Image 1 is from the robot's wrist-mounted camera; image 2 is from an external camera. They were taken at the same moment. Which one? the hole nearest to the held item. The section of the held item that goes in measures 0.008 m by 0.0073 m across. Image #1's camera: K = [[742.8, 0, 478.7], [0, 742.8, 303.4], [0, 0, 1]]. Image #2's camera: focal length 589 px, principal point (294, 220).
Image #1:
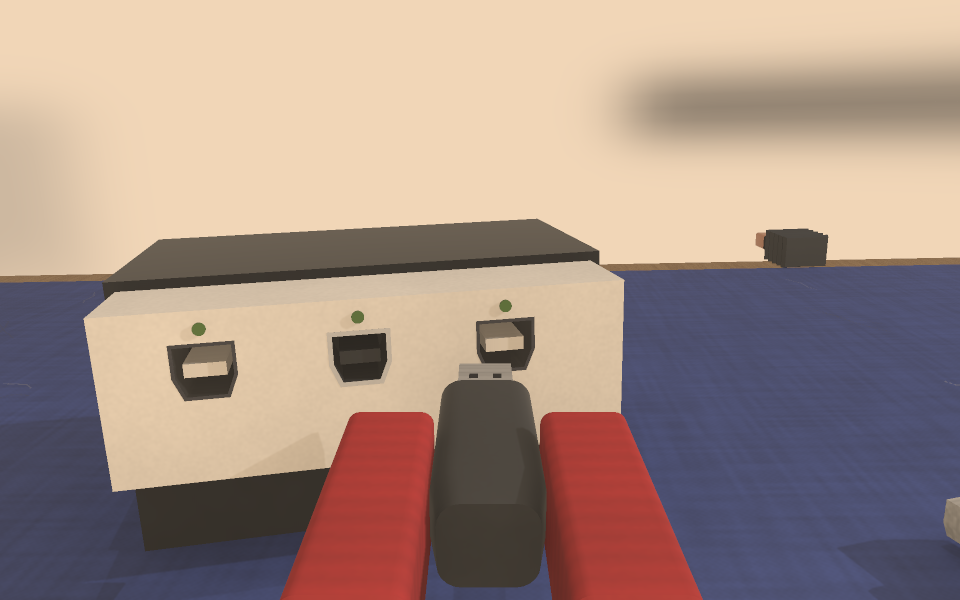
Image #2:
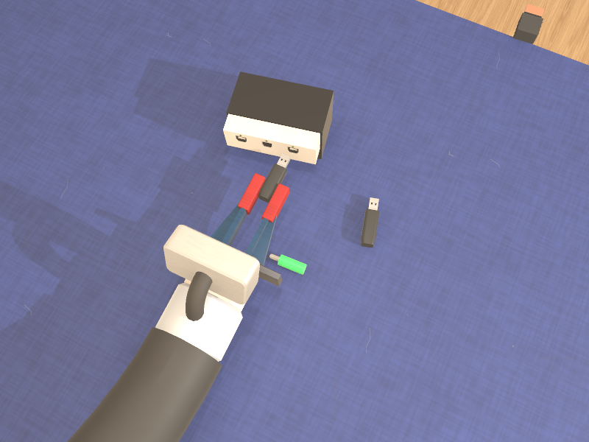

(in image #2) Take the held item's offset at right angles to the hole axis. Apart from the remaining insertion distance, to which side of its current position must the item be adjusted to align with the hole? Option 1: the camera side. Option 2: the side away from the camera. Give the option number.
1
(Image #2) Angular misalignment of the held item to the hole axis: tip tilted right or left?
Right
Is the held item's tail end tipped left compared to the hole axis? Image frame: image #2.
Yes
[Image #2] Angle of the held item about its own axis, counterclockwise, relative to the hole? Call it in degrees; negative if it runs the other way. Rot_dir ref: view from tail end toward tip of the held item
-1.5
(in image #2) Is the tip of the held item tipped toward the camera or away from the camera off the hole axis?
Toward
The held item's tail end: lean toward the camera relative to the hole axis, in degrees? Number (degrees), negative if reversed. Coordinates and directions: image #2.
-1.9
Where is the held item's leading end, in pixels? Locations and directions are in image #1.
(485, 385)
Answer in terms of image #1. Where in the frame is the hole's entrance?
(505, 345)
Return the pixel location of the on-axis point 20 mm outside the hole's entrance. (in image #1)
(538, 389)
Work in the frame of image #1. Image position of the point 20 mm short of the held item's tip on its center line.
(486, 440)
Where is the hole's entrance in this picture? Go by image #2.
(293, 150)
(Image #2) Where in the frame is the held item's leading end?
(286, 157)
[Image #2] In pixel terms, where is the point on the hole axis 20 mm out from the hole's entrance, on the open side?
(287, 170)
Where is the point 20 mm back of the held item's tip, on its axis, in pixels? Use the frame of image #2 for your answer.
(276, 175)
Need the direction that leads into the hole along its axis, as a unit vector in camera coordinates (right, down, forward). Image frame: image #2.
[0.25, -0.91, 0.34]
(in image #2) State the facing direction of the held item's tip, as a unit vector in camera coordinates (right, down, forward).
[0.43, -0.85, 0.31]
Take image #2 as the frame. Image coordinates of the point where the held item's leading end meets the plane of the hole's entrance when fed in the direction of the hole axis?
(288, 151)
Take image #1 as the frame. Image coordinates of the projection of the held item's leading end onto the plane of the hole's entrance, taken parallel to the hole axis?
(478, 373)
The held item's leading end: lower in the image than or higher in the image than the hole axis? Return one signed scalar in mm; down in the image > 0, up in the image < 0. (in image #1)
4.5
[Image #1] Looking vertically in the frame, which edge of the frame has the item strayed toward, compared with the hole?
The bottom edge
